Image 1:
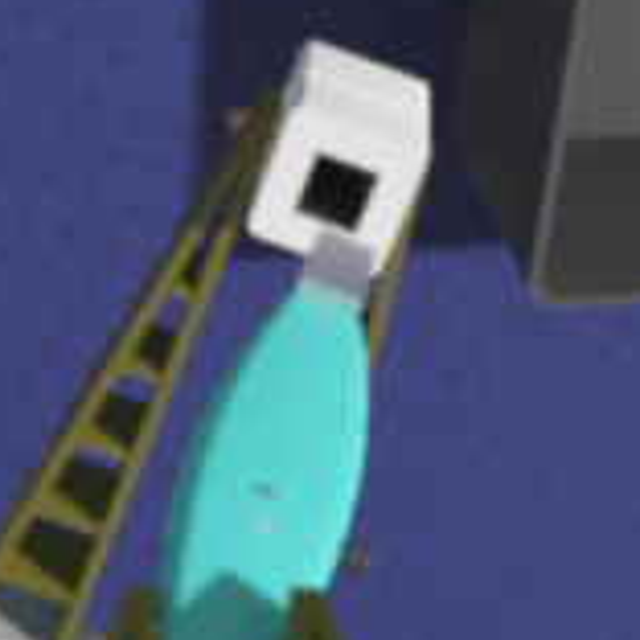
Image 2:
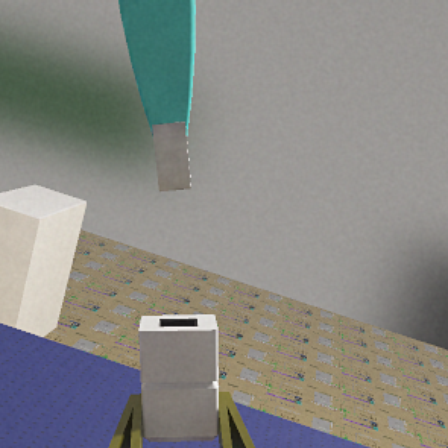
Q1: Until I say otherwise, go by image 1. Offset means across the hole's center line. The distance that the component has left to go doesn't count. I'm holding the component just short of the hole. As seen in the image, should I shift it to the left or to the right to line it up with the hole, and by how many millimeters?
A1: To the left, 0.9 mm

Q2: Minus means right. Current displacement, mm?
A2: -0.9 mm

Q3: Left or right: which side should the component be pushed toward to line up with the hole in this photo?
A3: left

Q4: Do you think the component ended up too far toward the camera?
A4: Yes

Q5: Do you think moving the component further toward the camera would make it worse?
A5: Yes

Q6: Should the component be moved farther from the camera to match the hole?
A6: Yes

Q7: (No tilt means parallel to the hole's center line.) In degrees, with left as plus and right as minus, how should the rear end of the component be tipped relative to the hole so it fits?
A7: -5°

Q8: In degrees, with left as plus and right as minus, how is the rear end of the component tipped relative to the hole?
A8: +5°

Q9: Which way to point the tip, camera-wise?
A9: Away from the camera.

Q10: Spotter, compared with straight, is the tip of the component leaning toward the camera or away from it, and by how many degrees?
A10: Toward the camera, 2°

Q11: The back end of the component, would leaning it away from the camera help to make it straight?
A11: No
